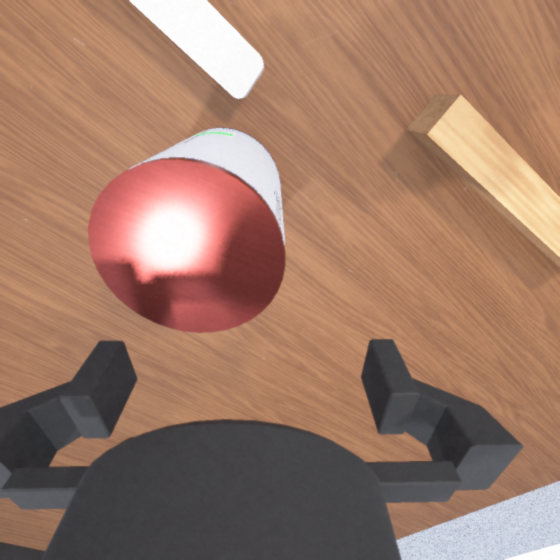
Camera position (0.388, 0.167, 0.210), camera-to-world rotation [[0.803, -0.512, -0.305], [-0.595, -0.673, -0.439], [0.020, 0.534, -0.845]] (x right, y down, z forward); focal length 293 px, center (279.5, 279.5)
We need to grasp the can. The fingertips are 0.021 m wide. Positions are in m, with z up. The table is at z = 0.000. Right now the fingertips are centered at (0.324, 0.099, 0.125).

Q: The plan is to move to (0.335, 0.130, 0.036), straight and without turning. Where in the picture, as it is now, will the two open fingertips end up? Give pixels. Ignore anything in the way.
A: (162, 213) and (319, 214)

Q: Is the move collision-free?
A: No
